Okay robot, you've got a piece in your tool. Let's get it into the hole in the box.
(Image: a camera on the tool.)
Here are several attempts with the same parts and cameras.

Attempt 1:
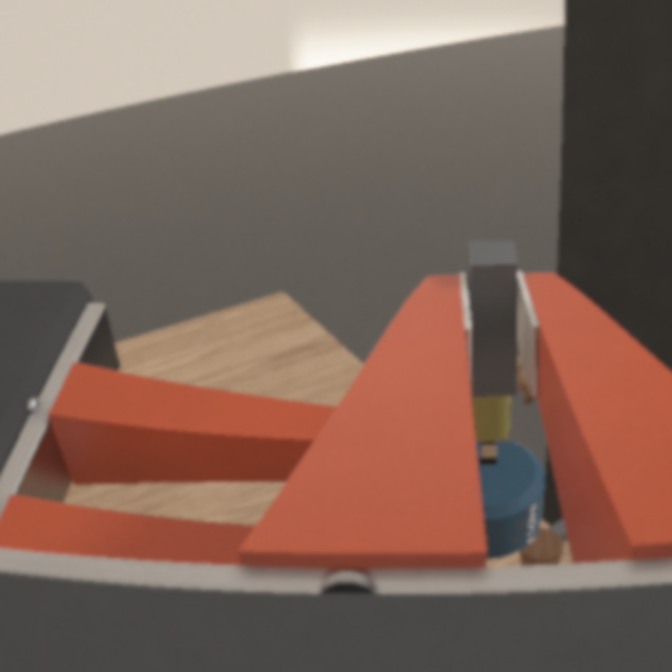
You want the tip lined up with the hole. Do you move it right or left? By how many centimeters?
0.00 cm
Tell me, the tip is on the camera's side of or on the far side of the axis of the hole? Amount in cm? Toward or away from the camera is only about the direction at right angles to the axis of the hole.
0.00 cm
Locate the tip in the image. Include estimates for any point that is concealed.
(488, 454)
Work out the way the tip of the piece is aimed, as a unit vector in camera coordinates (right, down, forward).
[0.04, 0.86, 0.51]

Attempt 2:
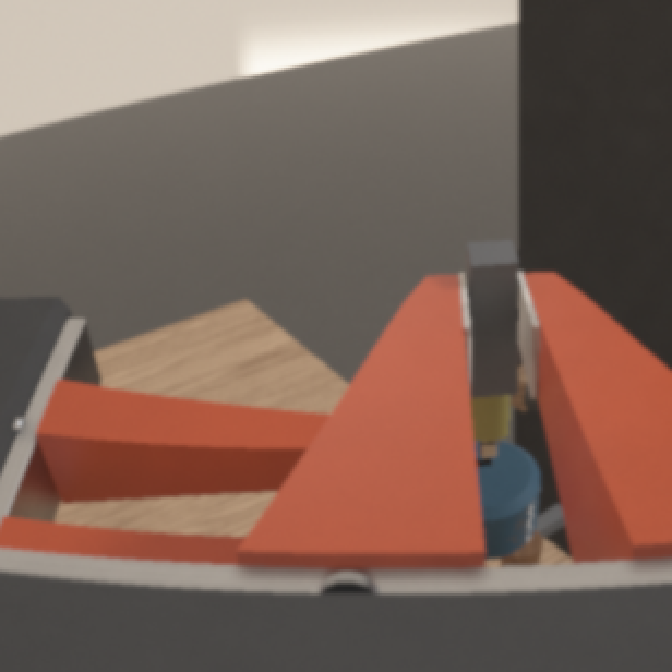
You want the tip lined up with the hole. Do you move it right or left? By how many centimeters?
Left, 0.10 cm
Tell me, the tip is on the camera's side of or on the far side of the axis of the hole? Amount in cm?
Camera's side, 0.03 cm
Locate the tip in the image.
(488, 454)
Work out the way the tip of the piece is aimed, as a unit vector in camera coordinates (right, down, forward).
[0.04, 0.86, 0.51]

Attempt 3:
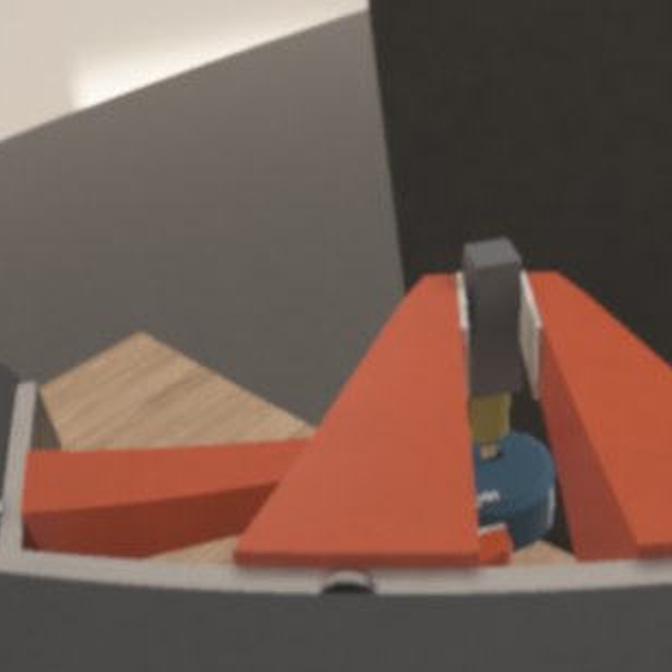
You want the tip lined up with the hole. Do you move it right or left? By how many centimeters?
Right, 0.13 cm
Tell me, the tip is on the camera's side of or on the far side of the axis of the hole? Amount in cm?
Far side, 0.02 cm
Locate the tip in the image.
(488, 454)
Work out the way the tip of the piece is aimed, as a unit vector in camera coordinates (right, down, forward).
[0.04, 0.86, 0.51]
